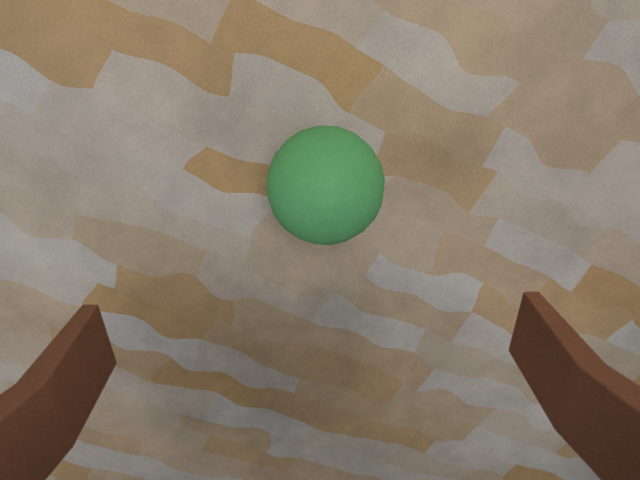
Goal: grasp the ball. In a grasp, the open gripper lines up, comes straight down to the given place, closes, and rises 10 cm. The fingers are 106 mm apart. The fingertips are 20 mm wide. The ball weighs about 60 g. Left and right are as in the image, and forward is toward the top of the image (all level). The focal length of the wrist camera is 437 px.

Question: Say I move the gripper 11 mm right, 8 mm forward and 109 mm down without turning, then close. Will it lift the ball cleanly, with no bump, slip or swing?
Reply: Yes.

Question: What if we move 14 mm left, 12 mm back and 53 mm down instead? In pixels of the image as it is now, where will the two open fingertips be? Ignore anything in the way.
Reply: [134, 266] and [414, 258]

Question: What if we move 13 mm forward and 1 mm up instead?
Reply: [92, 295] and [529, 283]
